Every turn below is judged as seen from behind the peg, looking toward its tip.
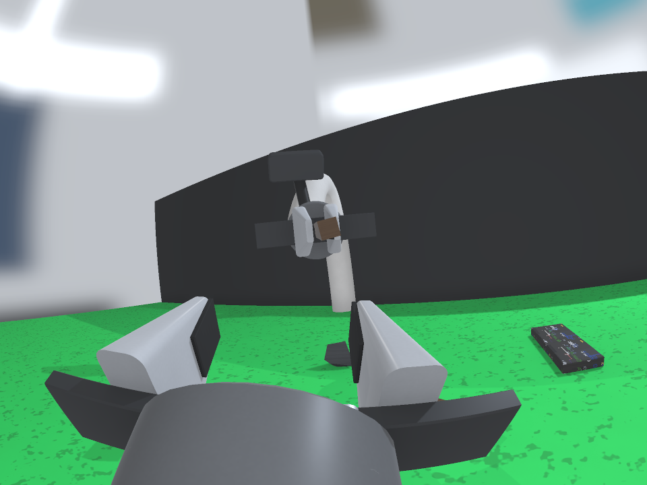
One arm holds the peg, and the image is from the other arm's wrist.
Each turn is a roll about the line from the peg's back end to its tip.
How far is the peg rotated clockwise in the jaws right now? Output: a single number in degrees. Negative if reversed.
10
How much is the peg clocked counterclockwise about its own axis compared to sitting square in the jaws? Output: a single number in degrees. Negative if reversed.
-10
